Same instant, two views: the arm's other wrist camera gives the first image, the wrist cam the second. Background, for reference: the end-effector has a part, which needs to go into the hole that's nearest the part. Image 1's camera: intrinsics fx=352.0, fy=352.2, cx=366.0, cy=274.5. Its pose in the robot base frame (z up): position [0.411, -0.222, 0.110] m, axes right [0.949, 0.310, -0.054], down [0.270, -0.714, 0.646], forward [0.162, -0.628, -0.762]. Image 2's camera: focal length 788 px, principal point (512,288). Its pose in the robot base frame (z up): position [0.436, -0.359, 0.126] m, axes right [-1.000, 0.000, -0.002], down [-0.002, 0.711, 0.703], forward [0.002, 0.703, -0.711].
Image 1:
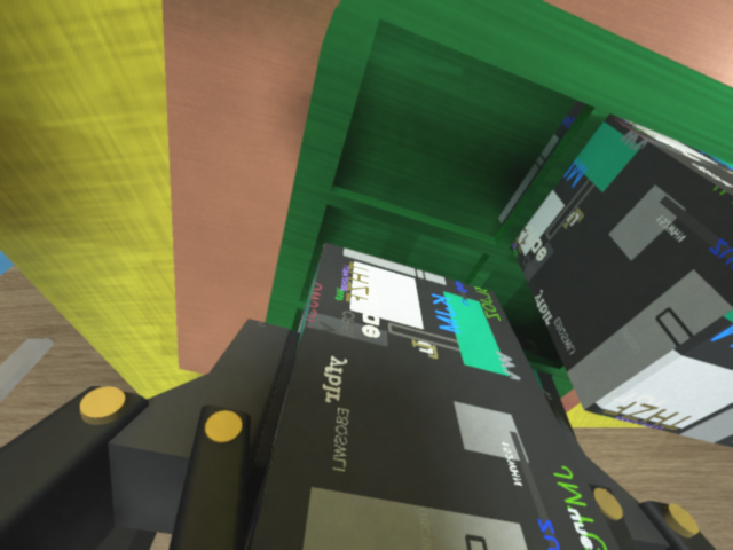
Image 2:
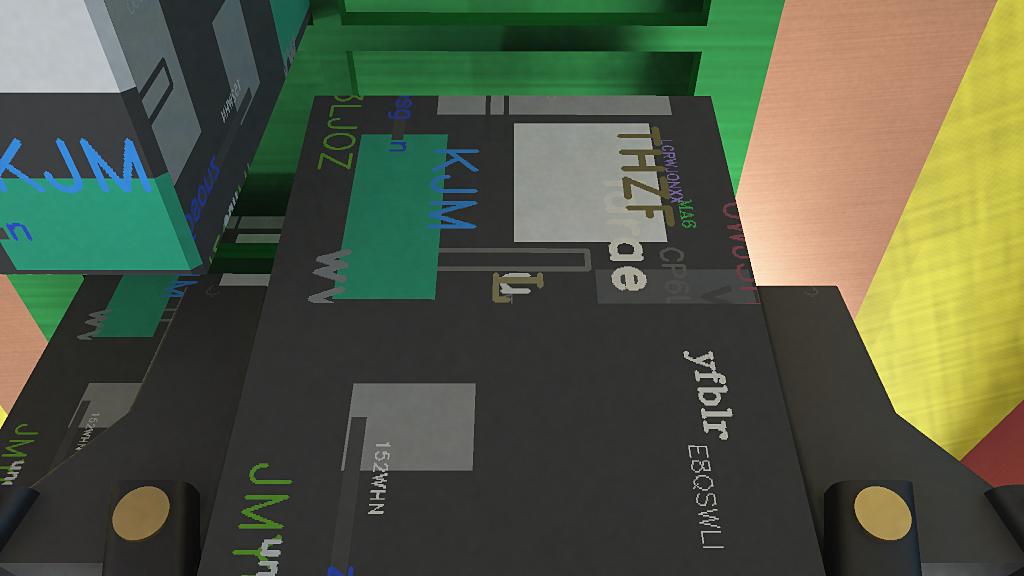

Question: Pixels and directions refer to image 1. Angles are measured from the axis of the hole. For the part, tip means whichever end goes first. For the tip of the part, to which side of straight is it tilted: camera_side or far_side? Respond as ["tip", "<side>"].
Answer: ["tip", "far_side"]

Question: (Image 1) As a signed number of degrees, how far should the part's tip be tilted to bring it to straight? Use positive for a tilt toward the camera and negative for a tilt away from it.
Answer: +7°

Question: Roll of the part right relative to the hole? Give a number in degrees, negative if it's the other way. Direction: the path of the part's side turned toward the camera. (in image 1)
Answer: 0

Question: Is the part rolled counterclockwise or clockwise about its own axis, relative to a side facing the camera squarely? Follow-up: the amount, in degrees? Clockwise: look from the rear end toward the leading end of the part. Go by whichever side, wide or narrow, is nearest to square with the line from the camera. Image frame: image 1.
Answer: 23° clockwise

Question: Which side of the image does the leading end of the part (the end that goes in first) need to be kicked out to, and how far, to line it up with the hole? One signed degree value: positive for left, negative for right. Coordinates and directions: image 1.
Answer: -2°

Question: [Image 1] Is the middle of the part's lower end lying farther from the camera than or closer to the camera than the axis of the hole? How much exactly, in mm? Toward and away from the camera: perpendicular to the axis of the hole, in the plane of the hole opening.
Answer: 4 mm farther

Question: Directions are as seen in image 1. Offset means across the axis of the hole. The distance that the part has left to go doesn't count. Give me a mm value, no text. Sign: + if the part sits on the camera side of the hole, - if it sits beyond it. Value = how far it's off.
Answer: -4
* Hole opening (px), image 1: (387,279)
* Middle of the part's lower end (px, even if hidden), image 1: (388,318)
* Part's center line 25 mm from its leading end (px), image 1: (392,390)
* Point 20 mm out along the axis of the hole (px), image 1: (387,329)
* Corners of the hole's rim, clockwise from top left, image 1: (326,204), (490,255), (433,336), (299,300)
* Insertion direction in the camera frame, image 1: [0.05, -0.65, 0.76]
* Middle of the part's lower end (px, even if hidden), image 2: (512,199)
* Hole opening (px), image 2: (522,166)
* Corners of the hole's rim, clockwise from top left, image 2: (345,51), (702,51), (664,258), (379,258)
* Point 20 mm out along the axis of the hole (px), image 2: (523,255)
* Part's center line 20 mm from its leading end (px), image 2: (512,318)
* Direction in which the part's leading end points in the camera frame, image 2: [0.00, -0.79, 0.62]
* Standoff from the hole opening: 12 mm
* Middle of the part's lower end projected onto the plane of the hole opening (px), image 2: (512,147)
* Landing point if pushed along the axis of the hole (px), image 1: (388,288)

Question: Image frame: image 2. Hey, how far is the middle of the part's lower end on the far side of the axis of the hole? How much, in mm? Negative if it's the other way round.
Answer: -3
